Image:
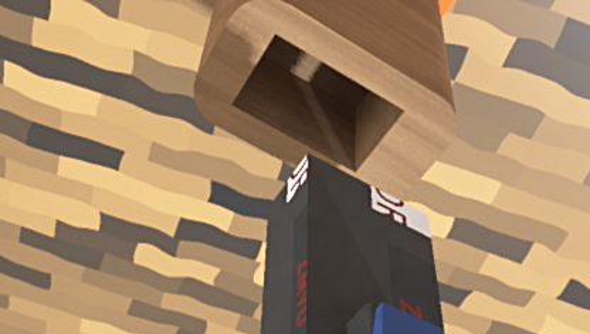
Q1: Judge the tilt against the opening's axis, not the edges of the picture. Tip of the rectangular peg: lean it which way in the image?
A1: Right
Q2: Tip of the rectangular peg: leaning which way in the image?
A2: Left
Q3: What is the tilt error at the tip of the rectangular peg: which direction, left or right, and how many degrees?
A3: Left, 1.9°
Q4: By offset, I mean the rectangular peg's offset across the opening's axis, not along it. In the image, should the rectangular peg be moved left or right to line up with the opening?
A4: Left
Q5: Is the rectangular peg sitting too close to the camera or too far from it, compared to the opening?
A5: Too far
